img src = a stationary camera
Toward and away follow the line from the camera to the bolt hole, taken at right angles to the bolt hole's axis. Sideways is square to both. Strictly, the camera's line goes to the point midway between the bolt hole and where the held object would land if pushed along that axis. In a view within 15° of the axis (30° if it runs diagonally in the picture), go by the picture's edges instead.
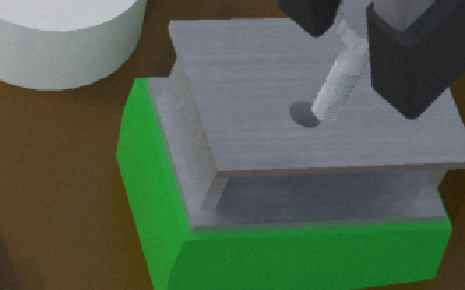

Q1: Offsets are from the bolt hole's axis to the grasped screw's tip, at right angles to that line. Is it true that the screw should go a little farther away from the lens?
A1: Yes

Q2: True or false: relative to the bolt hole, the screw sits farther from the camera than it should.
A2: False

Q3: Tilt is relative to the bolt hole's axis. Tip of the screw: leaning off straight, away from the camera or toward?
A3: Away

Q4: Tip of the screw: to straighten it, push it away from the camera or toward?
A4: Toward

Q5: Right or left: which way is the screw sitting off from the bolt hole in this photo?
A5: right
